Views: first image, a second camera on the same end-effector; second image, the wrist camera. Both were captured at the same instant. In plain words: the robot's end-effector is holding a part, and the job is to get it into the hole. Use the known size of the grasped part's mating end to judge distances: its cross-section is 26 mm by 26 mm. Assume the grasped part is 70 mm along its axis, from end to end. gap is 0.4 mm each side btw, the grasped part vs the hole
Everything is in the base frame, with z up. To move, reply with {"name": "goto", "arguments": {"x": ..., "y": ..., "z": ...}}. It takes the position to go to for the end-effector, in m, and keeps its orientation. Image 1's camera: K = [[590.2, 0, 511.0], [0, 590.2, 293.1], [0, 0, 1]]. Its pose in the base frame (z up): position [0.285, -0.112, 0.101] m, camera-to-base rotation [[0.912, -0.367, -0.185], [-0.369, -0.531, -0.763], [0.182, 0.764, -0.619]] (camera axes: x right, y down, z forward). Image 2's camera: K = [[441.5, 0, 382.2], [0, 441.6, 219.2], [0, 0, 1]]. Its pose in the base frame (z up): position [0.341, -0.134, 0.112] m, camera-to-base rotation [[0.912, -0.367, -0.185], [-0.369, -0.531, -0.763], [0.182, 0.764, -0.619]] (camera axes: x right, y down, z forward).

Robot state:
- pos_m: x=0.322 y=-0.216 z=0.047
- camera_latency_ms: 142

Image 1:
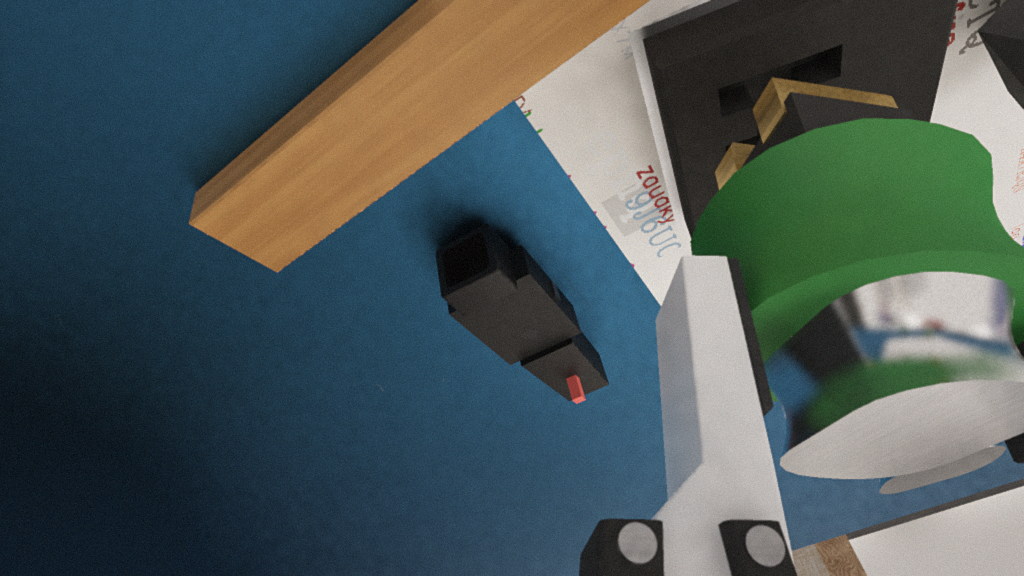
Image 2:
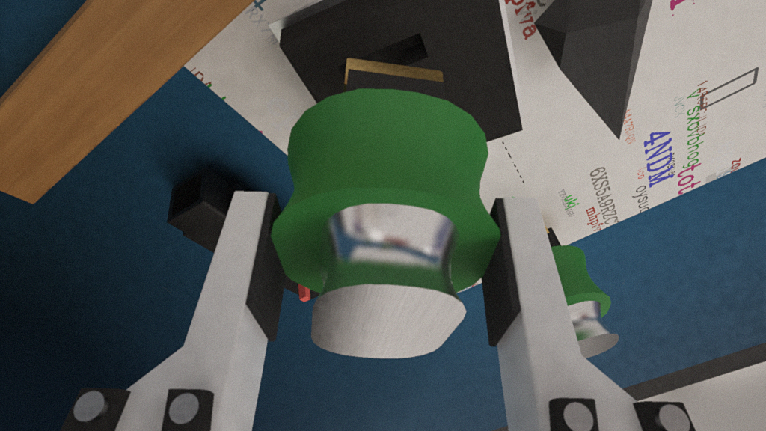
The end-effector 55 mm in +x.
{"name": "goto", "arguments": {"x": 0.377, "y": -0.216, "z": 0.047}}
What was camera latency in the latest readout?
142 ms
